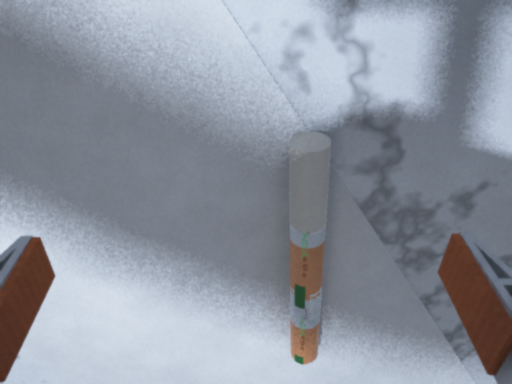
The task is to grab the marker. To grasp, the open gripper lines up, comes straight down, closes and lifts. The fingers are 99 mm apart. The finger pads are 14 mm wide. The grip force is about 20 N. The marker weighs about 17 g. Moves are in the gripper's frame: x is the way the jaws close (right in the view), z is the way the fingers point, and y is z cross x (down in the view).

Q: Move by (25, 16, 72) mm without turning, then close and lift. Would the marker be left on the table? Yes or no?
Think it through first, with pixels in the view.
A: Open fingertips: (187, 158) and (427, 157)
Their height above the table: 3 mm
Way in: clear.
The fingers overlap it by 13 mm from their tips.
Width at the pads: 16 mm
Once gripped, the pads press on it head-on.
Weight: about 17 g
Center of mass: (306, 267), 59 mm horizontally from the middle of where it's gripped
The pads can hold that.
Answer: No
